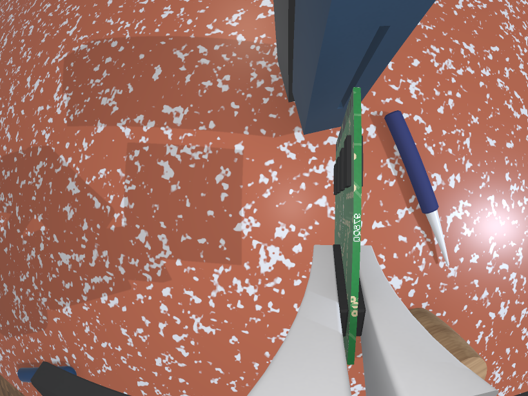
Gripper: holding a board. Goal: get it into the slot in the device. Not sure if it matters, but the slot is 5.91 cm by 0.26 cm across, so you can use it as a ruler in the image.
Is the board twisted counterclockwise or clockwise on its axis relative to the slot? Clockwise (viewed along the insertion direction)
Counterclockwise

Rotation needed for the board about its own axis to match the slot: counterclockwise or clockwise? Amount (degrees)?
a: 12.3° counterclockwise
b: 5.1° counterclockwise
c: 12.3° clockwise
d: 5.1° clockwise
d

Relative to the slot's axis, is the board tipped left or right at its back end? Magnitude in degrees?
Left, 14.7°

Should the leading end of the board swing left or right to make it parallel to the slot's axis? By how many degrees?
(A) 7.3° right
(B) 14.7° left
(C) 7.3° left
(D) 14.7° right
B

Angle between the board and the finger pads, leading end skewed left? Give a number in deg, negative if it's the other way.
0.0

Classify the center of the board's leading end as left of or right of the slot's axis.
Left

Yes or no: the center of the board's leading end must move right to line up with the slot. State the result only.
Yes

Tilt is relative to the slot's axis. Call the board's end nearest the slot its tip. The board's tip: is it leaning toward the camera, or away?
away

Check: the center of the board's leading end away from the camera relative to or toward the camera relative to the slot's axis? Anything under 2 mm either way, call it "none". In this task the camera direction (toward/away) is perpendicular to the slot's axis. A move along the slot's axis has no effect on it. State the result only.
Away
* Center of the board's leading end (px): x=344, y=124
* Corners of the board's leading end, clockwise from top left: x=352, y=88, x=360, y=88, x=339, y=143, x=335, y=143
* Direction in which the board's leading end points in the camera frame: [0.01, -1.00, -0.05]
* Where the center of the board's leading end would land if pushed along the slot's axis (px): x=333, y=87
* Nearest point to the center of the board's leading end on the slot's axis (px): x=367, y=115
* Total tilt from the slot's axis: 15.5°
